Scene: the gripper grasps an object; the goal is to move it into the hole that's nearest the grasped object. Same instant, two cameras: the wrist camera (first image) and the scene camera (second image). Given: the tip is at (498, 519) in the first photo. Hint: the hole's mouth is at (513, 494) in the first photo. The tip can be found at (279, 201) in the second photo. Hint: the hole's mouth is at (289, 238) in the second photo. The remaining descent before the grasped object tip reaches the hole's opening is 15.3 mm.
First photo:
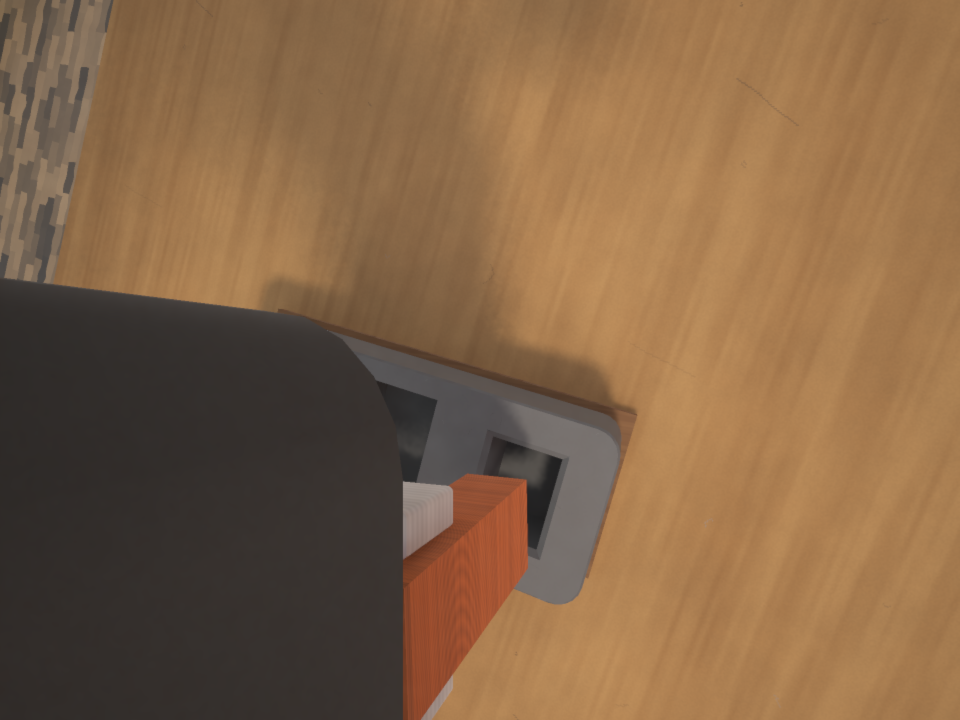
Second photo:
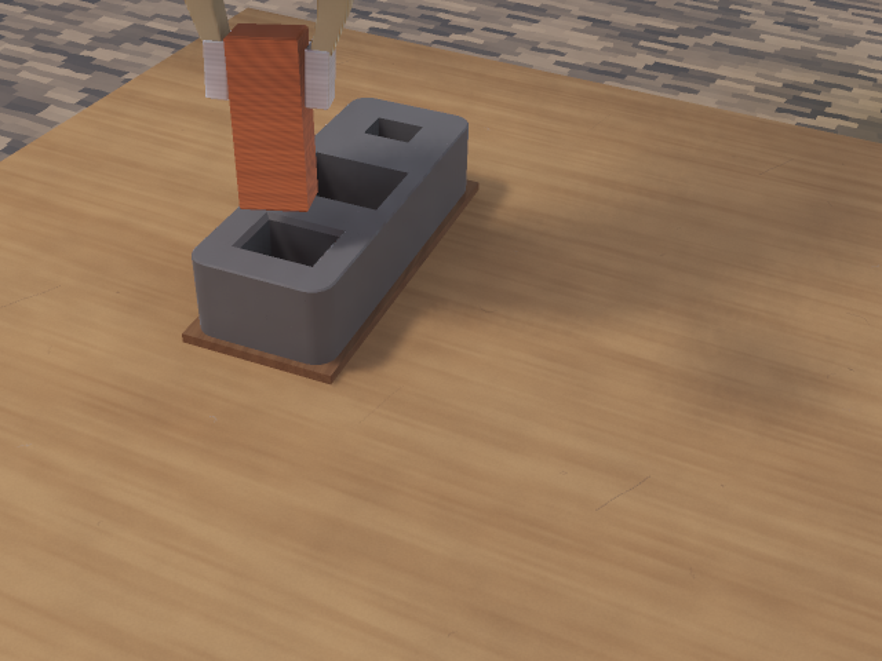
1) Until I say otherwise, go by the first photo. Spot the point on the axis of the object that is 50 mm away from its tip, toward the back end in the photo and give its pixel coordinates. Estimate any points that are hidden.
(407, 606)
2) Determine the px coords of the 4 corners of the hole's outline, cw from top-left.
(491, 437), (561, 460), (535, 552), (467, 525)
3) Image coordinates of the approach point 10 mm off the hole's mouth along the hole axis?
(506, 503)
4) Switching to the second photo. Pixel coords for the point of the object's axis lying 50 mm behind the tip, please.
(269, 70)
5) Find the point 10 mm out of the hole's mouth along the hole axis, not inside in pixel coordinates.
(288, 216)
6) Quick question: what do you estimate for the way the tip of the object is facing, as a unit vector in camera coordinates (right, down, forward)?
[0.00, 0.87, 0.50]
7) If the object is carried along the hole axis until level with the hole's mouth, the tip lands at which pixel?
(281, 236)
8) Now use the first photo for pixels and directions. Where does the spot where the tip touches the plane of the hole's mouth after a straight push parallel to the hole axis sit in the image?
(509, 503)
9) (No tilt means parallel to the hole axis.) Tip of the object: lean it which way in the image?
Left
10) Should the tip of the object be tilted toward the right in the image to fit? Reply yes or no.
no
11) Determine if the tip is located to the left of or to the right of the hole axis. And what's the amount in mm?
Left, 1.2 mm
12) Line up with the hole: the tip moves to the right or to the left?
Right
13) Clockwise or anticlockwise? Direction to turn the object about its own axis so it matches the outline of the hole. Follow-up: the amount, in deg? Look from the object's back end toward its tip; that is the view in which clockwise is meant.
Clockwise, 16°
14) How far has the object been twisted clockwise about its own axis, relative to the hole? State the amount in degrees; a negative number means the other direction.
-16
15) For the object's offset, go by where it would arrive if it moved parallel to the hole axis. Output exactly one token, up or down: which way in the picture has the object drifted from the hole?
down
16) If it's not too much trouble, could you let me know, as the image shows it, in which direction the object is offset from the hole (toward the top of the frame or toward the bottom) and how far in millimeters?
Toward the bottom of the frame, 3.2 mm
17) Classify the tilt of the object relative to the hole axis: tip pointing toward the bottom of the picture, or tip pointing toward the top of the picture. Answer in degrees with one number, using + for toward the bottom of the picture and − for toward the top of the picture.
-2
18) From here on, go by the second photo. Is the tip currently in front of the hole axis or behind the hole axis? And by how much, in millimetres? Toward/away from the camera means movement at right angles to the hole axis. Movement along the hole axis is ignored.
Behind, 2.0 mm
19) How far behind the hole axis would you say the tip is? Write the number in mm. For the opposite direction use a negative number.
+2.0
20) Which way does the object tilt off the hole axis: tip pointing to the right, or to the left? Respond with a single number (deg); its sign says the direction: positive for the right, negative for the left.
0
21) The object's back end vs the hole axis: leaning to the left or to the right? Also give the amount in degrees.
0°
